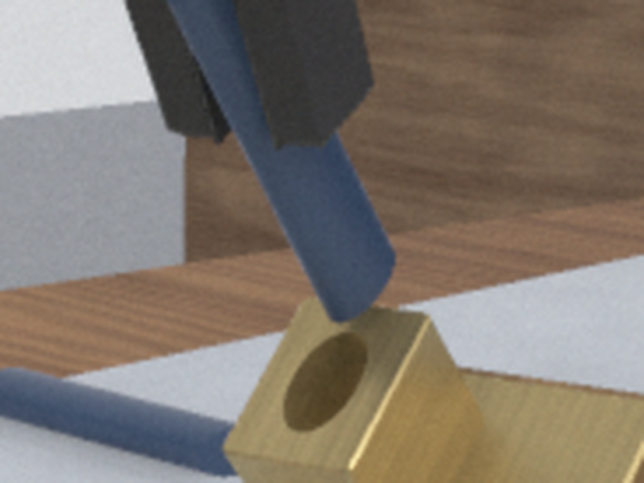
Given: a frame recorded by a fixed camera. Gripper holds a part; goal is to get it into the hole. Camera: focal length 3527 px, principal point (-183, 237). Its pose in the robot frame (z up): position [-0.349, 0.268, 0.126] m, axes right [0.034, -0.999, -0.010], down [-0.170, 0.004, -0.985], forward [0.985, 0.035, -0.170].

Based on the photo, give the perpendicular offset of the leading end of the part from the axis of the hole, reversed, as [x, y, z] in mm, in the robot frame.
[-7.6, 6.3, -8.9]
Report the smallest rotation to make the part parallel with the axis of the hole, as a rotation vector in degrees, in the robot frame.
[-2, -4, 1]
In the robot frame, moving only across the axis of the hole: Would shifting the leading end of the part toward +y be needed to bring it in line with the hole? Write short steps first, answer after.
Move to the right ≈ -9.9 mm, along [0.00, -0.87, 0.50]
Move further from the camera ≈ -9.0 mm, along [0.85, 0.26, 0.45]
y: -9.9 × -0.87 + -9.0 × 0.26 = 6.3 mm
Final answer: Yes
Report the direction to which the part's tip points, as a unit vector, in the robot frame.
[0.46, -0.41, -0.79]
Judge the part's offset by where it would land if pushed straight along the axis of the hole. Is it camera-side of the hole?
No.
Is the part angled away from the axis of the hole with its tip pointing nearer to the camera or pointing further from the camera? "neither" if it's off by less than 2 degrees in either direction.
Nearer
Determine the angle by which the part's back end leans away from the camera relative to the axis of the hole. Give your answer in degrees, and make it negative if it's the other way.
4
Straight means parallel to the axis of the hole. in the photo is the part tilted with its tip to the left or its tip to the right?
left
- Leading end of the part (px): (360, 282)
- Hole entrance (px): (325, 381)
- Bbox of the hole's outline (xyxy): [283, 331, 367, 432]
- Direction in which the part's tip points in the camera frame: [0.43, 0.70, 0.57]
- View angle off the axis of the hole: 45 degrees
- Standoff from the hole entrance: 3.3 mm
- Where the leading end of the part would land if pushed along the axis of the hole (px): (369, 299)
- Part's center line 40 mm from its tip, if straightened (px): (241, 68)
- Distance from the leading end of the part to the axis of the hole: 13.3 mm
